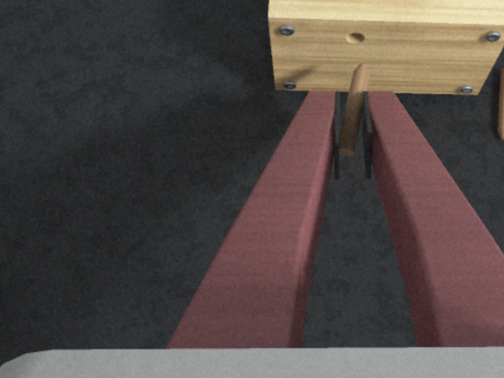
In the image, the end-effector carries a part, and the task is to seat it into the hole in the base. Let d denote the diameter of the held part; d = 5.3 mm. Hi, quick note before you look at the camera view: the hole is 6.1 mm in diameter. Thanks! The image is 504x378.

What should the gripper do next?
Tilt the part's back end 11° to the right, pivoting on its tip. Shift the part 2.3 mm to the left and 0.9 mm nearer to the camera. Then guide it straight in.
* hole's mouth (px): [355, 38]
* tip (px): [363, 65]
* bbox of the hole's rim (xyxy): [345, 32, 364, 43]
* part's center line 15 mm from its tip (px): [354, 107]
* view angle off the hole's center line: 57°
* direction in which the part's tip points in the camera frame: [0.18, -0.88, 0.45]
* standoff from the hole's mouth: 9.5 mm
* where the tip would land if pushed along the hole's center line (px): [362, 39]
